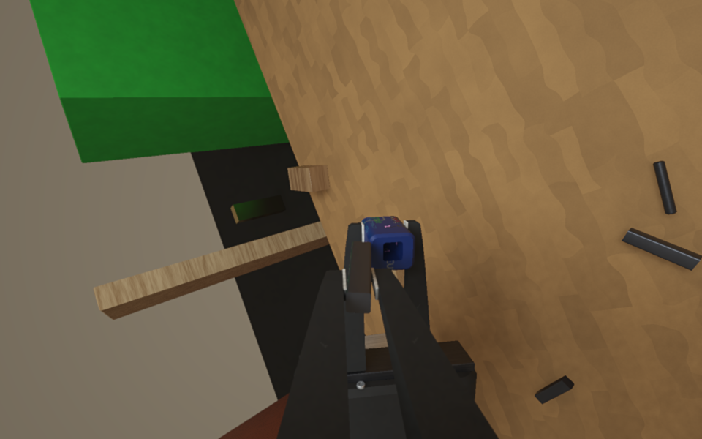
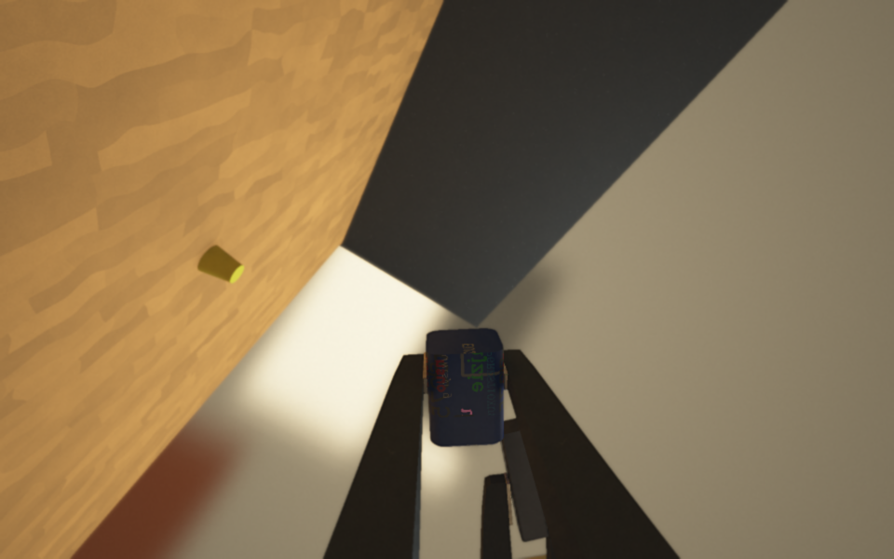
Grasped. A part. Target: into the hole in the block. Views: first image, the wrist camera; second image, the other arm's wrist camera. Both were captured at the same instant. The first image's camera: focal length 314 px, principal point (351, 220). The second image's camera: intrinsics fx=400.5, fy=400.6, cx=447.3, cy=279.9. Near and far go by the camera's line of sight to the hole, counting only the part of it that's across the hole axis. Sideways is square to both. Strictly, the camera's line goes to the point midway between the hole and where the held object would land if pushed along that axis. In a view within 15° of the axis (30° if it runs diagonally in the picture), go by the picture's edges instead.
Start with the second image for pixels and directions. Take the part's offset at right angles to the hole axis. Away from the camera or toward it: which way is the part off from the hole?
away
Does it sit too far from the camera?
Yes.
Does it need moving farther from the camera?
No.
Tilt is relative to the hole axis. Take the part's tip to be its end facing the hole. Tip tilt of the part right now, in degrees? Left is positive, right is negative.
+11°
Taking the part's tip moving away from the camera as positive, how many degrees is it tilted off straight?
7°
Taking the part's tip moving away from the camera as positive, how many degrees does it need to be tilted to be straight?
-7°
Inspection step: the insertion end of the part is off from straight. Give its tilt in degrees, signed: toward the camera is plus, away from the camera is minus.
-7°
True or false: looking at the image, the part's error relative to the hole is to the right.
True
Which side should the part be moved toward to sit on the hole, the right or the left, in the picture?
left
